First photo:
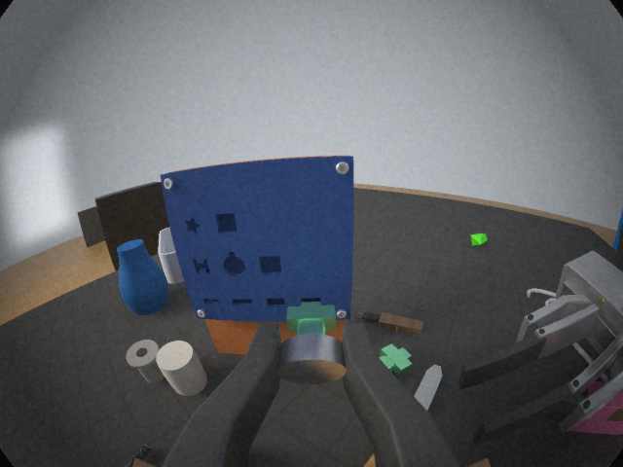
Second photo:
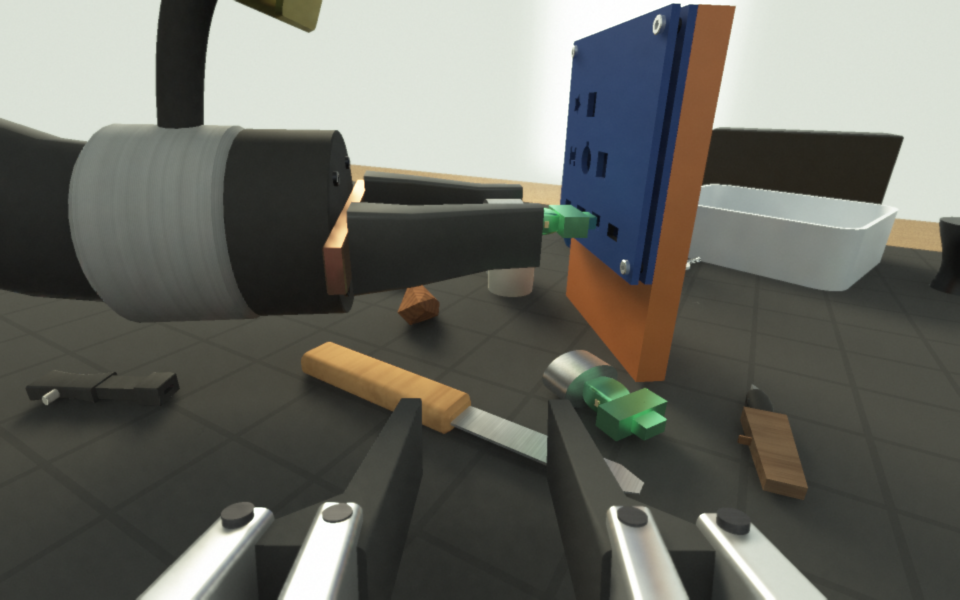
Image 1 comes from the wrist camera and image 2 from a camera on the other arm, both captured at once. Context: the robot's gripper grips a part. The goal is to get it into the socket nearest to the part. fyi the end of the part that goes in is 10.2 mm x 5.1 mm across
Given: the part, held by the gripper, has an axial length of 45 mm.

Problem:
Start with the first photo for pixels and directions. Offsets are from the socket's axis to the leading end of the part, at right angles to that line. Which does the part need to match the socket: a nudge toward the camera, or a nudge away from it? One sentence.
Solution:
It needs a nudge away from the camera.

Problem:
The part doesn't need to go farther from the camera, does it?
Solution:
Yes, it does.
